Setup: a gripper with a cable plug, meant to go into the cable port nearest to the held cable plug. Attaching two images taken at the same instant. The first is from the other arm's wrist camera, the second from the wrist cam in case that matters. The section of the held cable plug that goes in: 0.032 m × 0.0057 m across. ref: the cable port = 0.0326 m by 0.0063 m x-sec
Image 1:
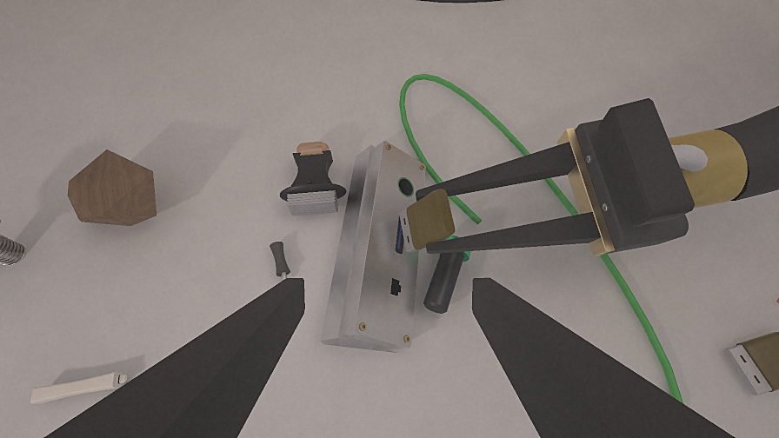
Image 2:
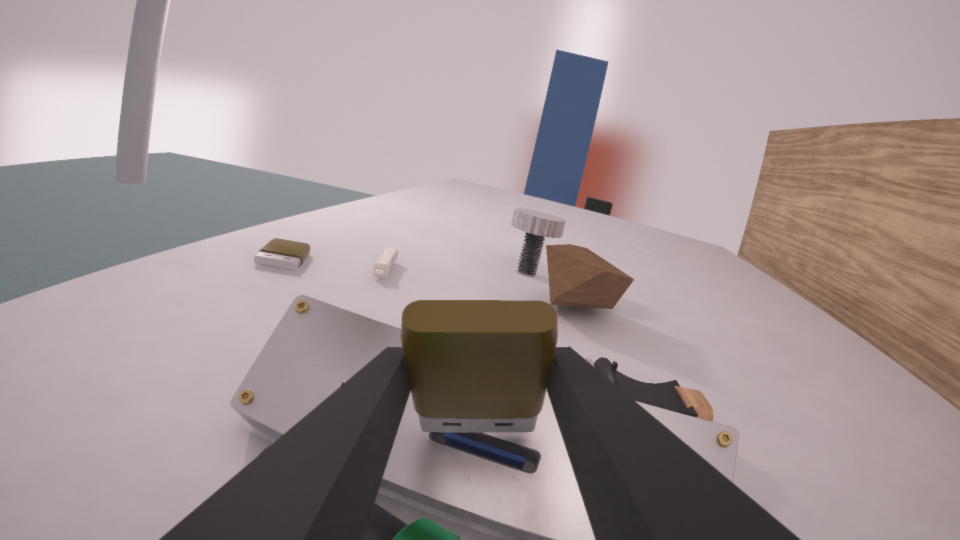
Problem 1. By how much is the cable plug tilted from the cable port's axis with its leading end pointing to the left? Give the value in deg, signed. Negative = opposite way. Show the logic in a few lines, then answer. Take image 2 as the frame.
Leading end at (477, 424)
30 mm back along its center line: (478, 365)
If it were straight, that would be at (476, 379)
The difference has a component of 2.2 px to the right
At about 4.31 px/mm, that's 2.2 / 4.31 = 0.5 mm
Its rear end leans asin(0.5 / 30) = 1° that way, so its leading end points to the left
Final answer: 1

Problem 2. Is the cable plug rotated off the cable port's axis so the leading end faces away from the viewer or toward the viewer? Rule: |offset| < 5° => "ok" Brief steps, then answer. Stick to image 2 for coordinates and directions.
If it were straight, the cable plug would be seen about 20° from end-on
It's seen about 27° from end-on
Its rear end leans 27 - 20 = 7° away from the viewer, so its leading end points toward the viewer
Final answer: Toward

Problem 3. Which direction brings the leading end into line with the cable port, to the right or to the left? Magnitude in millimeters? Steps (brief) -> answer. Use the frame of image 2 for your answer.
Leading end at (477, 424), cable port at (484, 446)
Gap along the axis ≈ 9.3 mm
Pushed straight in, it lands at (478, 434)
Its miss has a component of 6.1 px to the left
Scale that way ≈ 3.36 px/mm
Offset = 6.1 / 3.36 = 1.8 mm
Final answer: Right, 1.8 mm

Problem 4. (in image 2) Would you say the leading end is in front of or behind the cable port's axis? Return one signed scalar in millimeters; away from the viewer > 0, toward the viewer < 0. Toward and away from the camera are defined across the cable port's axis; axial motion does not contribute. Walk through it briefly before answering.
Image 2: leading end at (477, 424), cable port at (484, 446)
Image 1: leading end at (405, 232), cable port at (400, 233)
Let g be the gap along the axis, d the offset away from image 2's camera, and s the offset to the right in image 2
s ≈ -1.8 mm
In image 2 it looks 6.3 mm out along the axis: 0.3 g + 0.95 d + 0.02 s = 6.3
In image 1 it looks 3.6 mm out along the axis: 0.7 g - 0.68 d + 0.22 s = 3.6
Solving: g = 9.3 mm, d = 3.7 mm
Final answer: 3.7

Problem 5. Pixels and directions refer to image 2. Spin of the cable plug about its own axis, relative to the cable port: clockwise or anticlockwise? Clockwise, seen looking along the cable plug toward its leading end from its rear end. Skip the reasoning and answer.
Anticlockwise
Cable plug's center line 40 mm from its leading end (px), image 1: (438, 215)
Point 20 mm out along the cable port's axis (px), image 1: (417, 226)
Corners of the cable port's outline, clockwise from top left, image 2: (437, 419), (540, 453), (533, 472), (429, 437)
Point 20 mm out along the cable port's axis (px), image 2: (484, 423)
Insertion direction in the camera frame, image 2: [0.01, 0.61, 0.79]
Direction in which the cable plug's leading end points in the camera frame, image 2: [-0.01, 0.70, 0.71]
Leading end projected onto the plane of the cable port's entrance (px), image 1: (397, 235)
